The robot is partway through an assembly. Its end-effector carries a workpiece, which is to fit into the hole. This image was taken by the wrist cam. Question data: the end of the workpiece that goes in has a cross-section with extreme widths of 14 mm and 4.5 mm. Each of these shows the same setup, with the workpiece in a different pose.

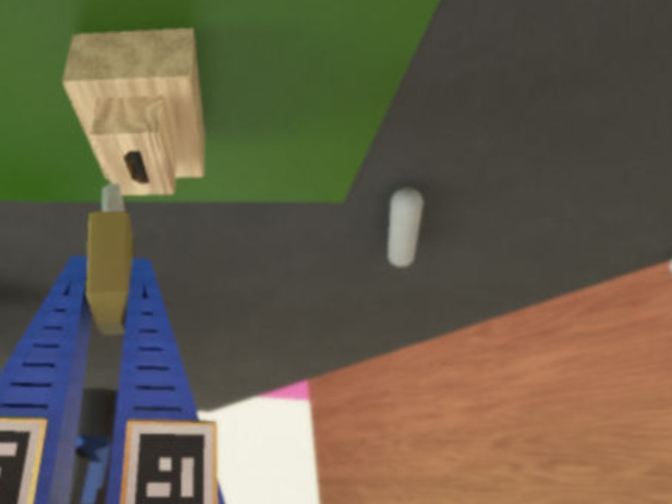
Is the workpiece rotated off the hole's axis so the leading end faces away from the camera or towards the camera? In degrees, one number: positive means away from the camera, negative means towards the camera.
-4.2
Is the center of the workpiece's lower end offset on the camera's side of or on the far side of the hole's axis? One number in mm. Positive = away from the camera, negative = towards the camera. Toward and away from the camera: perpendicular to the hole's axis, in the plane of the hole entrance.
3.8
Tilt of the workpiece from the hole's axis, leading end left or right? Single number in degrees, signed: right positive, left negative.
-5.6
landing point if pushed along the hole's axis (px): (116, 173)

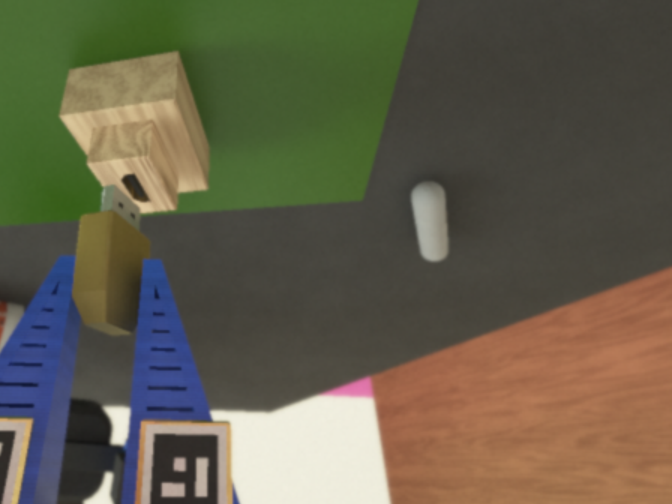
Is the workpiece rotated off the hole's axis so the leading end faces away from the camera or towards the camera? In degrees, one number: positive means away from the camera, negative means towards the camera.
-3.3
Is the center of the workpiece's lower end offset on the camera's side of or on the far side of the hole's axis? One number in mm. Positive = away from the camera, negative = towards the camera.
-4.4
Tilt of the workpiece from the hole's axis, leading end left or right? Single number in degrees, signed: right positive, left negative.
-1.6
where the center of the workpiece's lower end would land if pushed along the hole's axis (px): (122, 178)

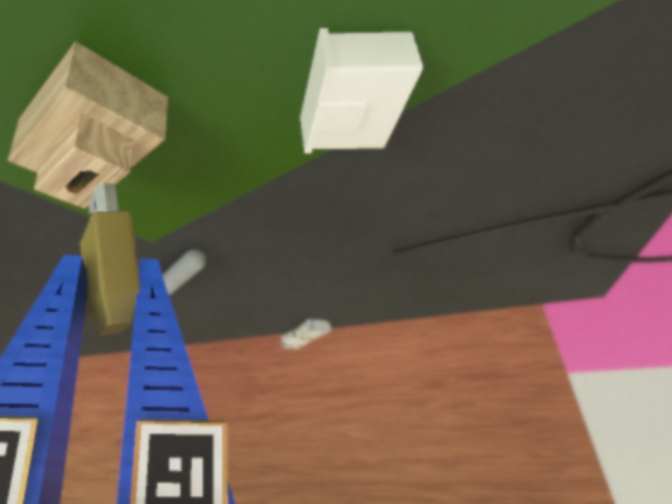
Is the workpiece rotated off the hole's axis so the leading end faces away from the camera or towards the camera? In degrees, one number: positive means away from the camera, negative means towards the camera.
-5.0
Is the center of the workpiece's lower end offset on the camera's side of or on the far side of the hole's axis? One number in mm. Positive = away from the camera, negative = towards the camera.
-13.2
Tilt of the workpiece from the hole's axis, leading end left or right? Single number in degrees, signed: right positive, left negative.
-13.1
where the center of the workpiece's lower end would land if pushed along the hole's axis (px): (105, 159)

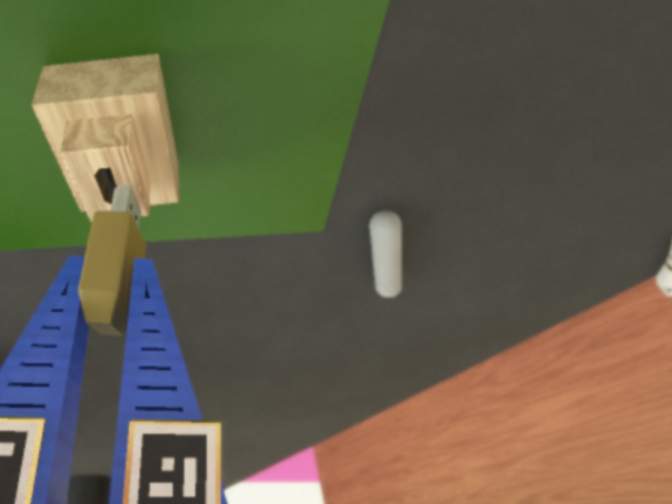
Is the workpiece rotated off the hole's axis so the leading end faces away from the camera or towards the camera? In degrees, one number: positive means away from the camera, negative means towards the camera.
-14.5
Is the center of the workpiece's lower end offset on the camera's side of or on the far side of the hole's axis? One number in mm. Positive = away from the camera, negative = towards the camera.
0.4
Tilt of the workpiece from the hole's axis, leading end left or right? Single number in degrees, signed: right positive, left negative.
4.6
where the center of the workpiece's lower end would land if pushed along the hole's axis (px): (128, 190)

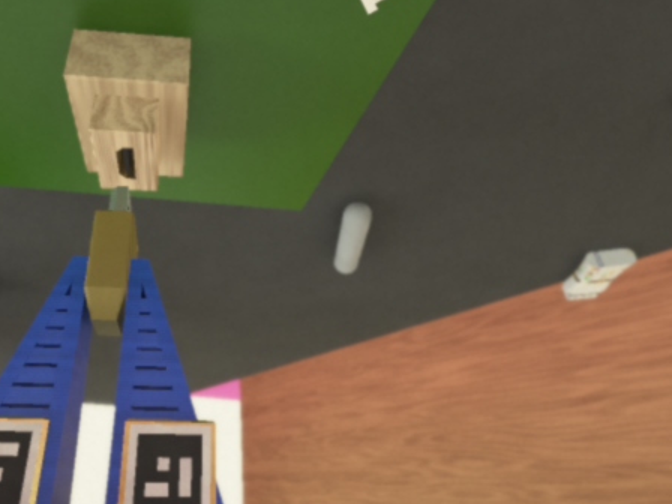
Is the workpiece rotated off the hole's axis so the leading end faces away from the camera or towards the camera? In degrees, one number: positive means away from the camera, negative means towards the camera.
0.0
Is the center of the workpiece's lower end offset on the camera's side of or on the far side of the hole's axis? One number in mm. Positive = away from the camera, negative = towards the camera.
0.0
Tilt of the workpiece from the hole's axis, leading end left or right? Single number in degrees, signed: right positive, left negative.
0.0
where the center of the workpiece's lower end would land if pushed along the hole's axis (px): (126, 163)

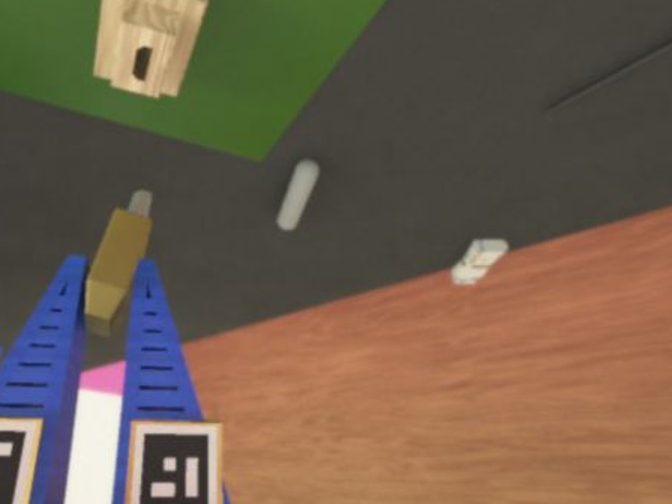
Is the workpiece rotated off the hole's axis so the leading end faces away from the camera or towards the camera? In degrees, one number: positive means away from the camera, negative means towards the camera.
1.3
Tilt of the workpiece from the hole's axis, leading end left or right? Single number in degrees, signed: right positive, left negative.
10.0
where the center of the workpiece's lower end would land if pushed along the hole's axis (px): (161, 66)
